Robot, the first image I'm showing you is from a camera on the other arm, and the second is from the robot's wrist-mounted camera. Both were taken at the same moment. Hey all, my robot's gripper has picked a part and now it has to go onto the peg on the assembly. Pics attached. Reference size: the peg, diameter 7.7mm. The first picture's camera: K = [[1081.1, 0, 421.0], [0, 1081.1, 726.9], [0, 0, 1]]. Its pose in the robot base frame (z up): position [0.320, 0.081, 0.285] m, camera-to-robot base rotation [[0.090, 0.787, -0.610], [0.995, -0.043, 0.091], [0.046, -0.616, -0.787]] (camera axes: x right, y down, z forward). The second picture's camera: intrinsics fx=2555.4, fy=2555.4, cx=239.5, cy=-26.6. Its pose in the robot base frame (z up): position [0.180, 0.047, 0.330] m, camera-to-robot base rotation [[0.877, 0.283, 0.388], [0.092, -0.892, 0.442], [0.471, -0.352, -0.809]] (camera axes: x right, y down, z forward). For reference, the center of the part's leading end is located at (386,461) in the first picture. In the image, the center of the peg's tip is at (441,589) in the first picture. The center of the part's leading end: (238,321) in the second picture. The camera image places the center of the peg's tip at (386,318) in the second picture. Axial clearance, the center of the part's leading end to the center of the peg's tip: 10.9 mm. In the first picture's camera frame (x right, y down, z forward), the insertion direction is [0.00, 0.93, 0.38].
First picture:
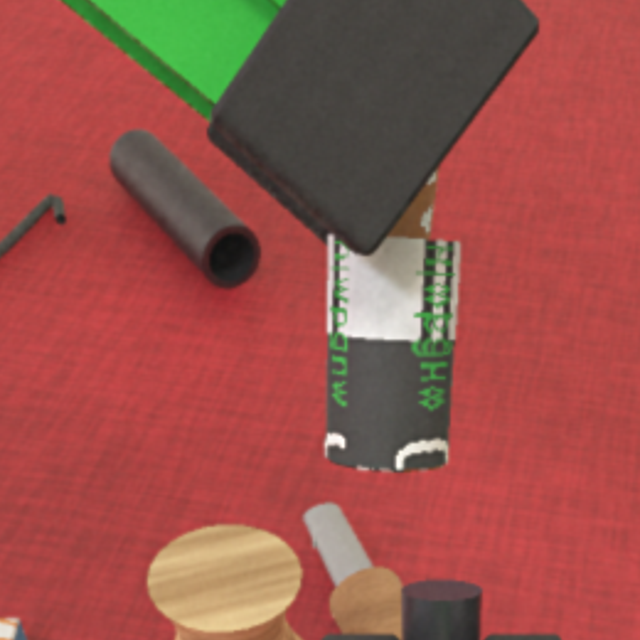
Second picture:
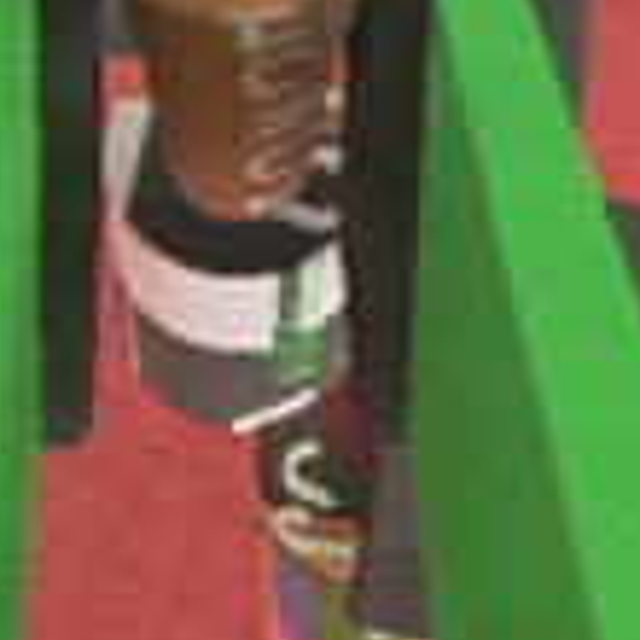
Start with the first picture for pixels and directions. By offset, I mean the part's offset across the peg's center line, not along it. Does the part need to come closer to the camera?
Yes.

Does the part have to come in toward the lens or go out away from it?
in

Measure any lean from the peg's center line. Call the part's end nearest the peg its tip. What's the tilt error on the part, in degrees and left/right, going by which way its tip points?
3° left
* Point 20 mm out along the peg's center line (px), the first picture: (443,368)
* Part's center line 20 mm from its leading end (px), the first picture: (395,235)
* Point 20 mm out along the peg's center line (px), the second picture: (396,181)
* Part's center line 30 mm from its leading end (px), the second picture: (239,46)
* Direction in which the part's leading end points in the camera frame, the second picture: [0.00, 0.49, 0.87]
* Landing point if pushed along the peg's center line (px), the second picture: (244,387)
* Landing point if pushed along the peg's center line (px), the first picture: (387,571)

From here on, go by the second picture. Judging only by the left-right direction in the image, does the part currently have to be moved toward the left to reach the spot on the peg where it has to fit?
No

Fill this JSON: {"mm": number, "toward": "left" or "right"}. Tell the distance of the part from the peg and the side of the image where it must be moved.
{"mm": 7.8, "toward": "right"}
